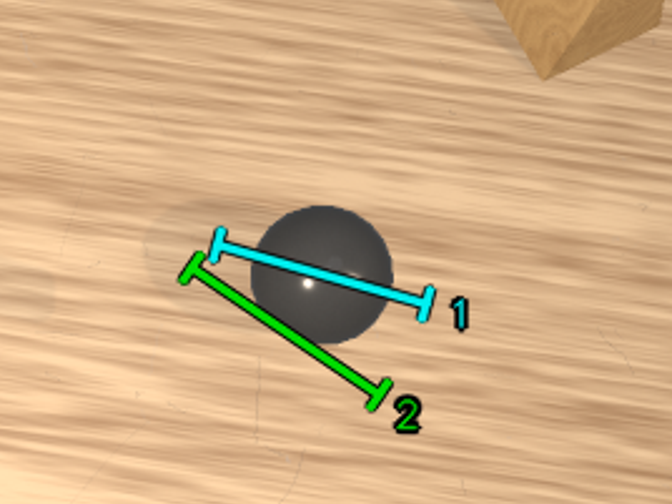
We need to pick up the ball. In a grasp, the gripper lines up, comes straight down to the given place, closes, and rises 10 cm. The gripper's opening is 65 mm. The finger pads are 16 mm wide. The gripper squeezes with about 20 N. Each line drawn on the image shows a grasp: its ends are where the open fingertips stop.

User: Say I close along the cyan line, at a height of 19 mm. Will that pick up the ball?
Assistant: Yes
